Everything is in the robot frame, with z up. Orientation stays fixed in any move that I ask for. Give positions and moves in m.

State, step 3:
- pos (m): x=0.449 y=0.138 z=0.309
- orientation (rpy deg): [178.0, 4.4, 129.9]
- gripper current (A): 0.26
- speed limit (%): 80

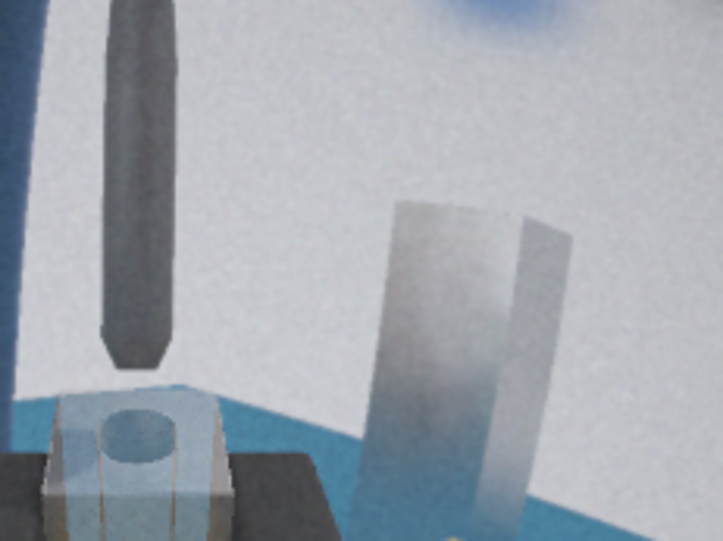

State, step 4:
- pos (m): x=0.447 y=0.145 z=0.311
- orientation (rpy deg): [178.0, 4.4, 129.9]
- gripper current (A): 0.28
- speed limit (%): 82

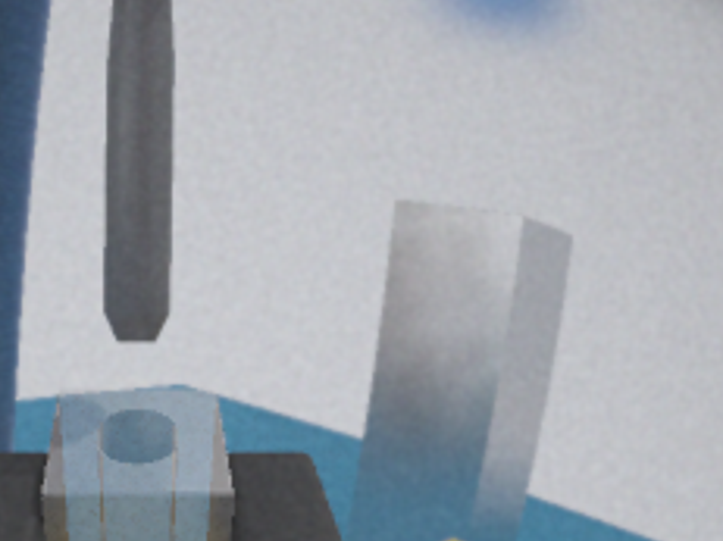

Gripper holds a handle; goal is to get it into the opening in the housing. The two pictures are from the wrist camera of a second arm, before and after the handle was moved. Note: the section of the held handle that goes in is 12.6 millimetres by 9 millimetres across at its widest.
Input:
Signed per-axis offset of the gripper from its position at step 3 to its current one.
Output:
x=-0.002 y=0.007 z=0.002
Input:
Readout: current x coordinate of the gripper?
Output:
0.447 m
